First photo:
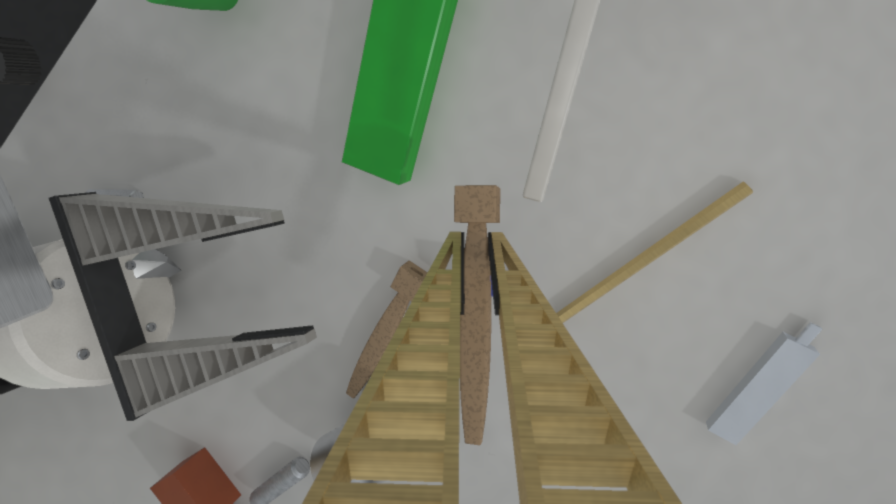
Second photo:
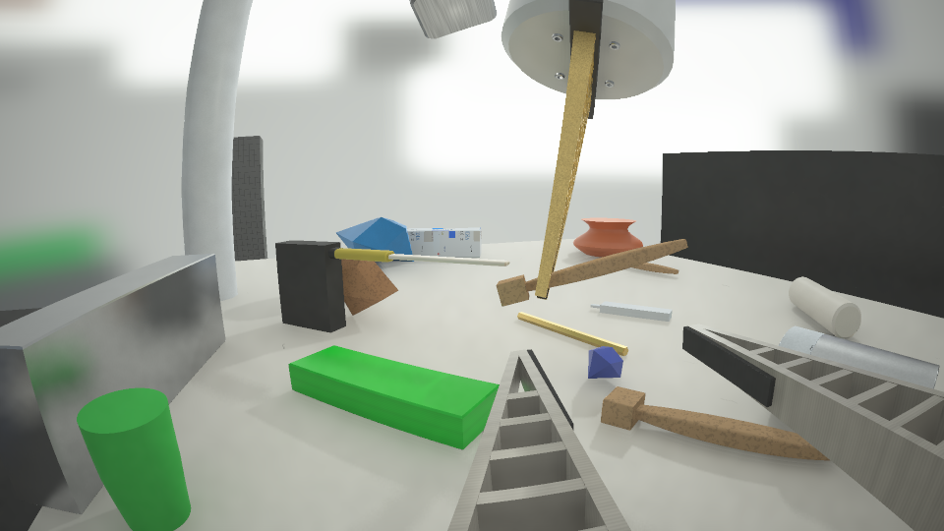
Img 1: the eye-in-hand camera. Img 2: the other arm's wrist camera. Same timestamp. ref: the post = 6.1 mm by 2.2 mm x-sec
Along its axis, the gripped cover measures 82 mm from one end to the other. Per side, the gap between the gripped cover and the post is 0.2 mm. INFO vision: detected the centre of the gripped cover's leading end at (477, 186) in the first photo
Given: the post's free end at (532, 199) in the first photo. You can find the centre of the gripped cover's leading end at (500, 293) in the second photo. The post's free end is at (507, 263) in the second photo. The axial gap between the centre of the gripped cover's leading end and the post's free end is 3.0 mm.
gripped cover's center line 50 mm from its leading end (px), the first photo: (475, 343)
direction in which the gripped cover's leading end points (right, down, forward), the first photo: [0.01, -1.00, -0.03]
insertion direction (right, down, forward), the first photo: [0.19, -0.91, -0.37]
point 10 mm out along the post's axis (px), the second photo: (528, 265)
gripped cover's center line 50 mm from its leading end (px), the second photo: (615, 262)
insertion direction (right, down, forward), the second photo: [-0.92, -0.06, 0.39]
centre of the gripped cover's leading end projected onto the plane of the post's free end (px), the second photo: (493, 293)
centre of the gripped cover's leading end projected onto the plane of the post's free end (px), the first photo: (479, 177)
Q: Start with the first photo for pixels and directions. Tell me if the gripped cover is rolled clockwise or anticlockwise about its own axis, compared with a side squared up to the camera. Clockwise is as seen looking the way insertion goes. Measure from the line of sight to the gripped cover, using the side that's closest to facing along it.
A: anticlockwise
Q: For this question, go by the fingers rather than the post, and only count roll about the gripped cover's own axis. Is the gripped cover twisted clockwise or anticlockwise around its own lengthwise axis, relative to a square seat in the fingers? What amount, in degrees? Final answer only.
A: anticlockwise, 14°
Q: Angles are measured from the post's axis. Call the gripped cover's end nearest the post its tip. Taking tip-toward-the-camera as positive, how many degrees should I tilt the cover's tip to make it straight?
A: 19 degrees
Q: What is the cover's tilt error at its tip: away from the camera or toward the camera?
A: The tip is off by 19° away from the camera.
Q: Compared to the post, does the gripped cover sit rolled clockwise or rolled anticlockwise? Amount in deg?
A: clockwise, 3°
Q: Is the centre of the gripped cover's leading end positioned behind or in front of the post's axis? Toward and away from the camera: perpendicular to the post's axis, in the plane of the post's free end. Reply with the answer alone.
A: behind
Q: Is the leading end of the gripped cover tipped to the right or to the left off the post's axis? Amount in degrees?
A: left, 13°
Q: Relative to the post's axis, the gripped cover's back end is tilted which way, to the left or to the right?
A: right
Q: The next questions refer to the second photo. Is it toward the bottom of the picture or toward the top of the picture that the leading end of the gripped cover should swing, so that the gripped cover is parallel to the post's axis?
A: up
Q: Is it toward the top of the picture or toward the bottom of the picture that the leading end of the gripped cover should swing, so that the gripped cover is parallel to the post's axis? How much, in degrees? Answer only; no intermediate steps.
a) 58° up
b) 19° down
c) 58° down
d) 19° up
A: d
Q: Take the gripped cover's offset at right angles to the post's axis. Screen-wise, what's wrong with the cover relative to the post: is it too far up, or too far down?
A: It's too far down on the screen.
